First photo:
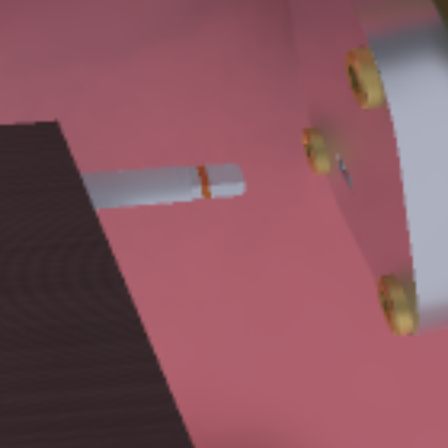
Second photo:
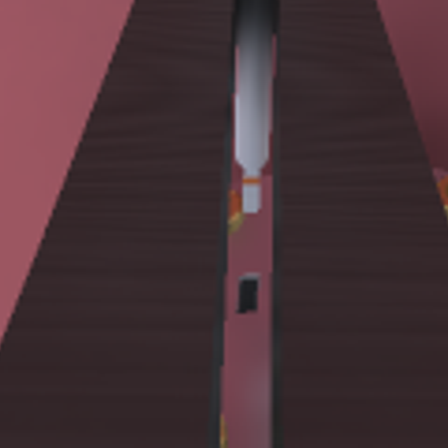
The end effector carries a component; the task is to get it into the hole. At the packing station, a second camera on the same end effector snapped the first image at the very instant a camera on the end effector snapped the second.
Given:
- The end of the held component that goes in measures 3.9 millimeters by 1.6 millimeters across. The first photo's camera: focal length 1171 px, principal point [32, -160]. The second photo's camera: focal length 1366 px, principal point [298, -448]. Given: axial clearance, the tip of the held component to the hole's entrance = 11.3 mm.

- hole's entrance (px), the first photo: [345, 175]
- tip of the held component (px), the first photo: [242, 178]
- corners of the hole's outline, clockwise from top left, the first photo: [338, 157], [350, 179], [352, 193], [340, 170]
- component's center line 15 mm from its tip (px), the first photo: [110, 189]
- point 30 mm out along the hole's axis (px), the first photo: [86, 234]
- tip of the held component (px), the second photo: [250, 201]
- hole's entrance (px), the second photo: [247, 293]
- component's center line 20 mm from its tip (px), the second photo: [255, 39]
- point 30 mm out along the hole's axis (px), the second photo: [212, 68]
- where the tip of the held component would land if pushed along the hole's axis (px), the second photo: [263, 281]
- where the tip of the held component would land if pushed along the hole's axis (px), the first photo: [339, 156]
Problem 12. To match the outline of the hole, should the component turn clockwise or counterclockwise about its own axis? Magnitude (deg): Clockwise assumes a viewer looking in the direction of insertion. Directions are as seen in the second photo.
Hard to tell from this view: somewhere between 13 degrees clockwise and 16 degrees counterclockwise. I'd look again from closer, or from another side.
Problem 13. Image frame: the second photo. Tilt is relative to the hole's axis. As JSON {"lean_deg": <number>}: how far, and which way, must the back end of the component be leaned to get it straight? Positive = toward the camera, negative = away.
{"lean_deg": 2}
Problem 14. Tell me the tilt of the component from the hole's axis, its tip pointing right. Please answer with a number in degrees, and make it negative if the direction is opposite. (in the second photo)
-8
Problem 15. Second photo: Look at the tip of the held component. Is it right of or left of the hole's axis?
right
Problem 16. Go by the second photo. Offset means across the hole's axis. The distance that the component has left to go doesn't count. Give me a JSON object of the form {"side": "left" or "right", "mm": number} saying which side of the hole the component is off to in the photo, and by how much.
{"side": "right", "mm": 1.8}
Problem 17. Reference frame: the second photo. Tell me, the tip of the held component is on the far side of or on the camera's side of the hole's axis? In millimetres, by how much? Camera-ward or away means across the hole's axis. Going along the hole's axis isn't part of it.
far side, 1.1 mm
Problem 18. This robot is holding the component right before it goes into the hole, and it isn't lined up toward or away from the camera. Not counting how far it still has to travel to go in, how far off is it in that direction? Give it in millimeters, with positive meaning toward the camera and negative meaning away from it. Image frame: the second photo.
-1.1 mm
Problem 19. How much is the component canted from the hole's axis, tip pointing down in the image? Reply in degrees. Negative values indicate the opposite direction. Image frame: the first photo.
8
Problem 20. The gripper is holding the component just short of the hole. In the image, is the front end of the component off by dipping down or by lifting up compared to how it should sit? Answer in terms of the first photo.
down
